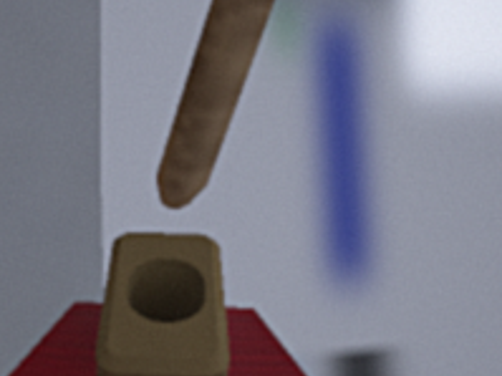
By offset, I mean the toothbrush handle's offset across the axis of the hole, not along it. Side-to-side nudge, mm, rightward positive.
-0.9 mm

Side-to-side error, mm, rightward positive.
0.9 mm

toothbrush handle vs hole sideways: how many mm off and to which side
0.9 mm, right

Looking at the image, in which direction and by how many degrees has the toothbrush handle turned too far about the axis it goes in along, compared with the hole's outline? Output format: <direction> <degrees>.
clockwise 39

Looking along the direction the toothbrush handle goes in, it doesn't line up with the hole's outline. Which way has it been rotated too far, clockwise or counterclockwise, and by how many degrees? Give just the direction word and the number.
clockwise 39

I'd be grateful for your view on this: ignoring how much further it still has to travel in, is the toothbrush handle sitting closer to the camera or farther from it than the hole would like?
closer

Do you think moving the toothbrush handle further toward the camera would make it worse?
Yes

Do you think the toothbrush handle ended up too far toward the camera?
Yes

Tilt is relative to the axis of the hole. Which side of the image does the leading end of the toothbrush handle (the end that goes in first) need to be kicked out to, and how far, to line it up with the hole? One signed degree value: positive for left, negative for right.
-13°

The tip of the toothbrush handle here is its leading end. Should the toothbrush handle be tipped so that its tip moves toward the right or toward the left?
Its tip should move toward the right.
